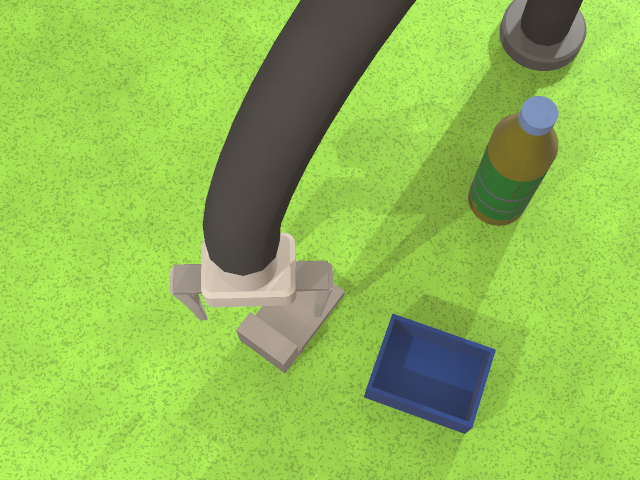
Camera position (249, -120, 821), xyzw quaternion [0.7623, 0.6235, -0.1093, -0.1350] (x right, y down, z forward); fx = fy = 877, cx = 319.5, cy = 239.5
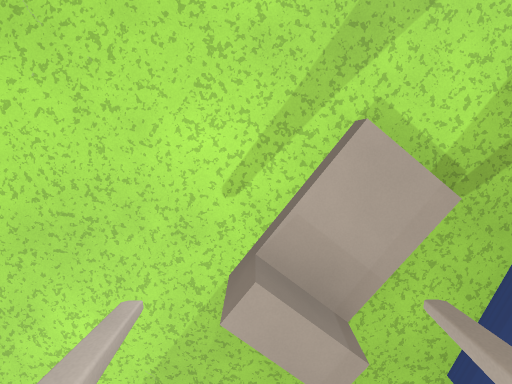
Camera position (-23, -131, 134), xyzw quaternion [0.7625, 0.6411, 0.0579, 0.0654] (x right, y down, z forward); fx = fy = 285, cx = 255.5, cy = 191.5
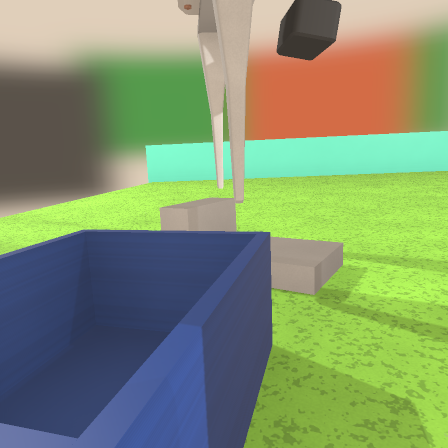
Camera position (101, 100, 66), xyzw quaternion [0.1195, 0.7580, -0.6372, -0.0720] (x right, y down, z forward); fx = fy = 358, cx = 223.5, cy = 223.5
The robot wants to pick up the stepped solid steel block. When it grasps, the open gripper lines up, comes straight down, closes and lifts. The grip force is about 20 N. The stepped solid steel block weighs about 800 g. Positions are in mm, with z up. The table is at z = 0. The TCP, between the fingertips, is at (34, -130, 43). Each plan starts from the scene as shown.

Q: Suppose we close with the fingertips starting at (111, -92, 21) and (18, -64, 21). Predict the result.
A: The fingers miss it, and close on air.

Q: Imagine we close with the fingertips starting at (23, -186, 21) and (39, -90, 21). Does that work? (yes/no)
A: no

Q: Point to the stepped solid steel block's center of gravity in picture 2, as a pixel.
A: (324, 262)
